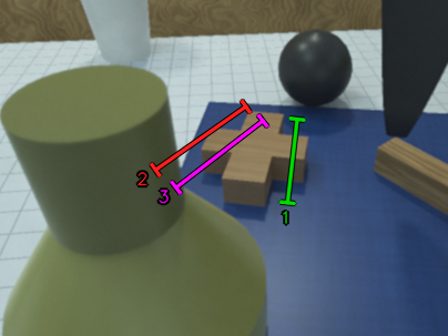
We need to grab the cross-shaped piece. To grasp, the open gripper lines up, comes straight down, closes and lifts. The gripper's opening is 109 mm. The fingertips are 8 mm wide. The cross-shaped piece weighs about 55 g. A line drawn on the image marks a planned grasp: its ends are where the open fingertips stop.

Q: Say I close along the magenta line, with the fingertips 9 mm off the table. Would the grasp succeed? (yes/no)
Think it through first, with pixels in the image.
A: Open fingertips: (176, 187) and (262, 120)
Way in: clear.
The fingers overlap it by 13 mm from their tips.
Width at the pads: 70 mm
Once gripped, the pads press on it about 15° from head-on.
Weight: about 55 g
Center of mass: (256, 154), 27 mm horizontally from the middle of where it's gripped
The pads can hold that.
Answer: yes
